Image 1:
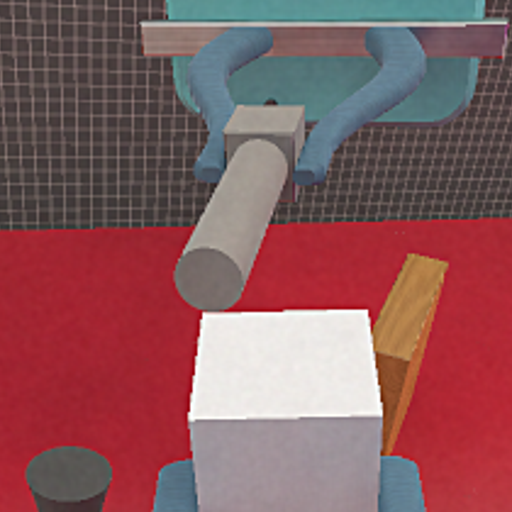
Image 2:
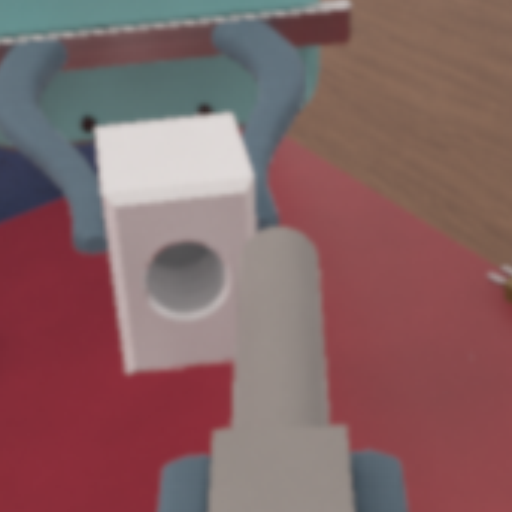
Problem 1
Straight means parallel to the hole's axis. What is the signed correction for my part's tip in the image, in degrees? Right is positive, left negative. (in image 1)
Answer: 8.8°
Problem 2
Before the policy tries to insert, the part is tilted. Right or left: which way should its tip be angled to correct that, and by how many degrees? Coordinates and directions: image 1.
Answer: Right, 8.8 degrees
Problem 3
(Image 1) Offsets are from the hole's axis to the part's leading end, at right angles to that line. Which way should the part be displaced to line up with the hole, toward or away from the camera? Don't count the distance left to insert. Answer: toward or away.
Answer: away
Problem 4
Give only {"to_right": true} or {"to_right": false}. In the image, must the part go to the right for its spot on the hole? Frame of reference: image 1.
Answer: {"to_right": true}
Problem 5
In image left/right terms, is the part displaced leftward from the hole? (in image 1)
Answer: Yes
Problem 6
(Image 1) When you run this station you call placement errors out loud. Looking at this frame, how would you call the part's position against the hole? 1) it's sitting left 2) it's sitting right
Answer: 1
